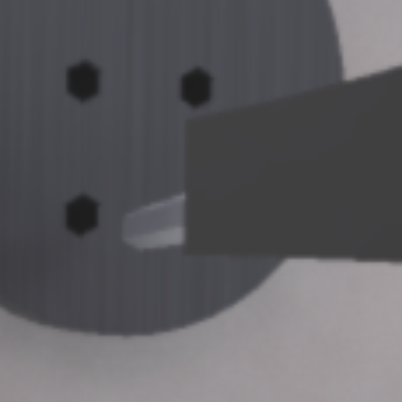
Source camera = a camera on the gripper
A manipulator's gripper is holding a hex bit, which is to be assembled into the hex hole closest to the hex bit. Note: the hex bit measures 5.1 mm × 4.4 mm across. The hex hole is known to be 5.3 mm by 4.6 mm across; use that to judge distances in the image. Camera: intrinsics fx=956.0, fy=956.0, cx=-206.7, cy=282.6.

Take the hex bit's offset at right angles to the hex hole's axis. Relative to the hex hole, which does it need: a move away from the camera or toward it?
toward

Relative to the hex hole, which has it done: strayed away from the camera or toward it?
away

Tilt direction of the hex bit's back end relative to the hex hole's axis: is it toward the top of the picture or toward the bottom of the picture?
Up

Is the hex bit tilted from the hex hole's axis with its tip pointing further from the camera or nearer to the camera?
Further

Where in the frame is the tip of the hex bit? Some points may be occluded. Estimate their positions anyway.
(139, 229)

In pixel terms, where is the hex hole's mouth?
(83, 216)

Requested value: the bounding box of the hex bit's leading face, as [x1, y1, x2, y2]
[120, 210, 157, 248]

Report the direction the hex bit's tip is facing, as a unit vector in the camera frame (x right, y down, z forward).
[0.13, 0.00, 0.99]

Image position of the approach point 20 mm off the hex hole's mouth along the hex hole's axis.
(175, 205)

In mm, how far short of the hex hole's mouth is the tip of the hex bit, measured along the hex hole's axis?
10 mm

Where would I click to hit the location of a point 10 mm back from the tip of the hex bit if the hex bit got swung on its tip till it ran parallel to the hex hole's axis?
(190, 224)

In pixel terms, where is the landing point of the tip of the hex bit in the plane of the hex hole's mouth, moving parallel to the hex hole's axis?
(97, 232)
